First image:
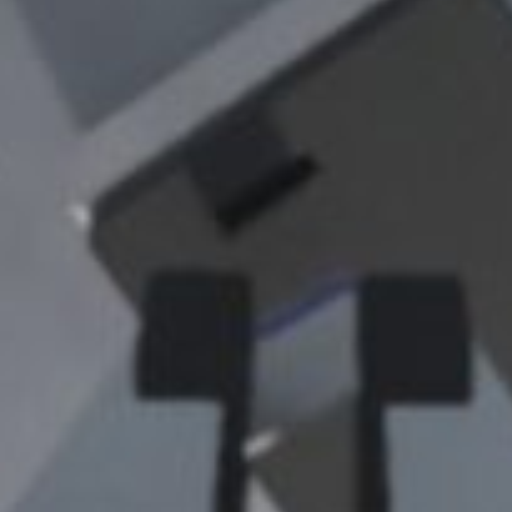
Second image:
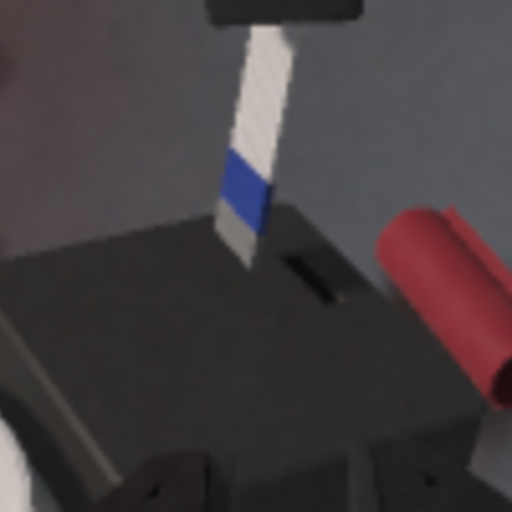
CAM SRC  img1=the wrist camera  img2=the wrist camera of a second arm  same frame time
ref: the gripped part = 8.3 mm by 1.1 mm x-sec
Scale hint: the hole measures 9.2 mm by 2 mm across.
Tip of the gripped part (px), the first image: (305, 301)
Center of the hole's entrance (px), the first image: (267, 191)
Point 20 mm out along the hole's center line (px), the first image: (283, 229)
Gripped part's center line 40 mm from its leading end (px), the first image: (303, 398)
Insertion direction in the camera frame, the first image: [-0.07, -0.17, 0.98]
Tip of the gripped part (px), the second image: (236, 247)
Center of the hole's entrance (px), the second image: (311, 277)
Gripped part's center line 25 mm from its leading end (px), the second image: (277, 28)
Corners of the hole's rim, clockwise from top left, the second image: (281, 256), (297, 252), (342, 300), (327, 303)
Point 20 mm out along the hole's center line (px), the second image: (342, 116)
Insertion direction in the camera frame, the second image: [-0.07, 0.73, 0.68]
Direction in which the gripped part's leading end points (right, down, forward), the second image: [-0.11, 0.78, 0.62]
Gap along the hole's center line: 4.2 mm
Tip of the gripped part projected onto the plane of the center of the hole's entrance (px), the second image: (231, 280)
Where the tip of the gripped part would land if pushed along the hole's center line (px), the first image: (301, 291)

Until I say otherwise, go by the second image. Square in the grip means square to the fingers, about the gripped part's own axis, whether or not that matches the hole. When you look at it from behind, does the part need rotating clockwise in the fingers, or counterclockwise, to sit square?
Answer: clockwise

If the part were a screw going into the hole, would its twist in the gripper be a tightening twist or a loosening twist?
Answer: It would be a loosening twist of 31.4 degrees.

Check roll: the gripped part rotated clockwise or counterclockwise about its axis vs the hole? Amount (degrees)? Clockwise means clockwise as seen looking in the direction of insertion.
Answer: Clockwise, 4.2 degrees

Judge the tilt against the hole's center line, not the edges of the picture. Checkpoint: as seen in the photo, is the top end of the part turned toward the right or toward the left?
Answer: right

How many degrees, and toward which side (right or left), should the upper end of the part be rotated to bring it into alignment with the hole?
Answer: 1.6° to the left

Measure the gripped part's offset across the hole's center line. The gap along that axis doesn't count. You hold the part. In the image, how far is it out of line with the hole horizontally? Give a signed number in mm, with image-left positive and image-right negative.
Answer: +8.4 mm

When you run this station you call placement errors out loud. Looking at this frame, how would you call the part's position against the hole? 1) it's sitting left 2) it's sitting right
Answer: 1

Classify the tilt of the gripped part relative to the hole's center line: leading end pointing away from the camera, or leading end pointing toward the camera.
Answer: Toward

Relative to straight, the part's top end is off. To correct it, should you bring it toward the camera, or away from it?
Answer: toward

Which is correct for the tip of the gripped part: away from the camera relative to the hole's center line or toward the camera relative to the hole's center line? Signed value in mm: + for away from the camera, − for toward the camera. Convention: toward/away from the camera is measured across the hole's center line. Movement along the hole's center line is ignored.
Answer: -3.2
